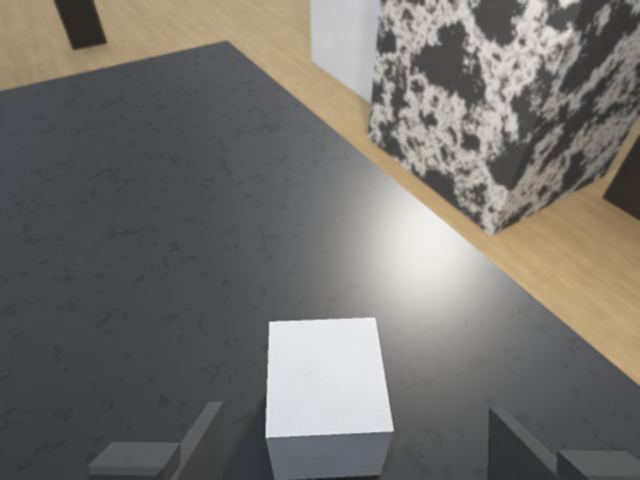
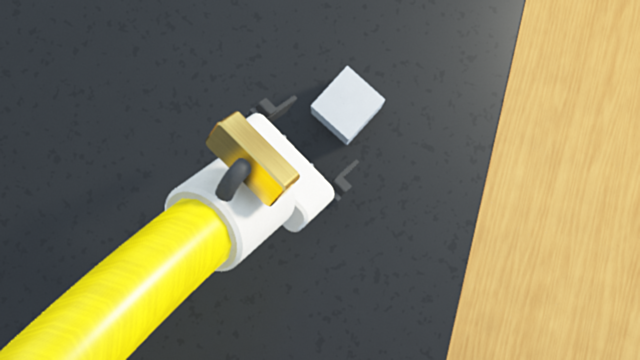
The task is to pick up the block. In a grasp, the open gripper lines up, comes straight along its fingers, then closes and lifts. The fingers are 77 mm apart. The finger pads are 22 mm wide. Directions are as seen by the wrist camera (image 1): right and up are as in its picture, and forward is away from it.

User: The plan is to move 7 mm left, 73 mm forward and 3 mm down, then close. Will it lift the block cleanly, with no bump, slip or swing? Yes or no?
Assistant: Yes

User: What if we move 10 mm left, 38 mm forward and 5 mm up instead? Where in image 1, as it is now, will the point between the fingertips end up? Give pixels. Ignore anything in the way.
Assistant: [319, 380]
